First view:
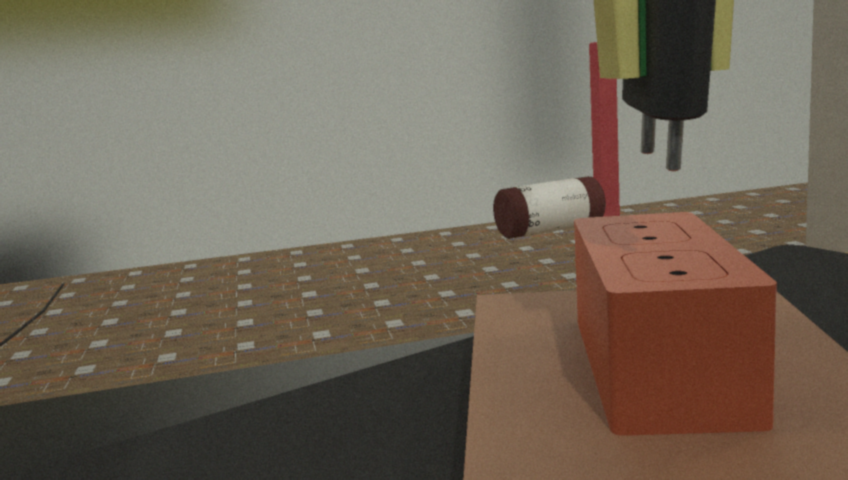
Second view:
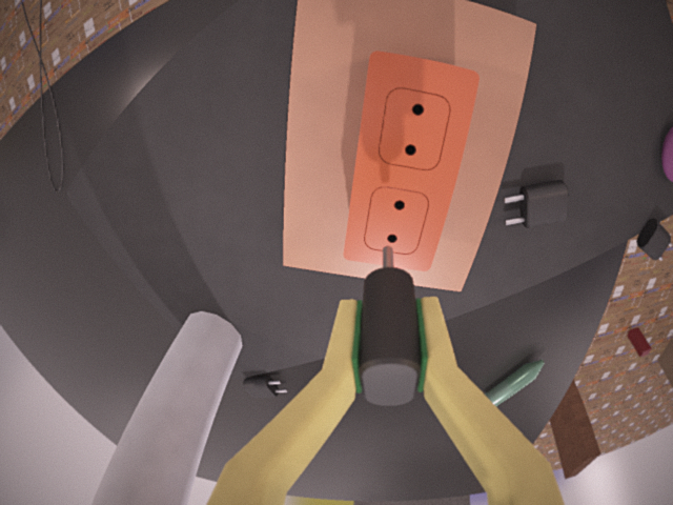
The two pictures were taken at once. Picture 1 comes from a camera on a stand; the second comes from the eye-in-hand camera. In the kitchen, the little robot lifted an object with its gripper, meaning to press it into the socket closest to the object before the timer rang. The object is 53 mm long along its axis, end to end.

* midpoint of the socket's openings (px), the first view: (671, 264)
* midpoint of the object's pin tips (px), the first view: (659, 160)
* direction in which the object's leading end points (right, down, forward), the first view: [0.06, 0.92, 0.38]
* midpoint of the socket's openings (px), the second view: (395, 222)
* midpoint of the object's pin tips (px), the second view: (388, 266)
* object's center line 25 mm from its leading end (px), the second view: (389, 315)
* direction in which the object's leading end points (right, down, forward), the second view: [0.10, -0.66, 0.74]
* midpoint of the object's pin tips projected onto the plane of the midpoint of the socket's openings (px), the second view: (386, 227)
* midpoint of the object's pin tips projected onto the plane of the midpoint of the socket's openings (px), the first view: (661, 268)
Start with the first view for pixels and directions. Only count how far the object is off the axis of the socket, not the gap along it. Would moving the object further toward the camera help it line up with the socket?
No
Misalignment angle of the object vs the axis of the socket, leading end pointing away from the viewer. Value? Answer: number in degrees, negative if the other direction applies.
8
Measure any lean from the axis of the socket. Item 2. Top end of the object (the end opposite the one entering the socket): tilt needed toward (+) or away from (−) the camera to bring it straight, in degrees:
-8°
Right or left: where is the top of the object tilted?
right
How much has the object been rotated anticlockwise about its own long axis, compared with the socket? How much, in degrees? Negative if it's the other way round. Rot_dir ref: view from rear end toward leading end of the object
13
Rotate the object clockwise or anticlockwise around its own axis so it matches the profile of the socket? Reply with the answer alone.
clockwise
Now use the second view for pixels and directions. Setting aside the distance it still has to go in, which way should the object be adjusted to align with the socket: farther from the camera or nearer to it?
Nearer
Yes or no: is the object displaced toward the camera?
No
